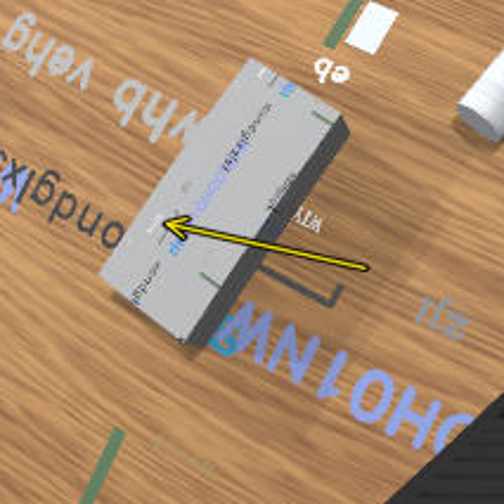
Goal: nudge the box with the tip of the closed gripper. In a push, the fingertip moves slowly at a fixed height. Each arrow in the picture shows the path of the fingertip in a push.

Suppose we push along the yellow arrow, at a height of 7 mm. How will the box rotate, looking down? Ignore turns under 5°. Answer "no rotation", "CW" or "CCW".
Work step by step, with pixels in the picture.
The push goes from (365, 268) to (167, 223).
In the picture, it goes mostly left.
The center of mass is at (225, 202). Projected to the push's height, it's at (228, 205).
The push's line passes below the center of mass.
Pushing left, below the center of mass, turns it clockwise.
Answer: CW
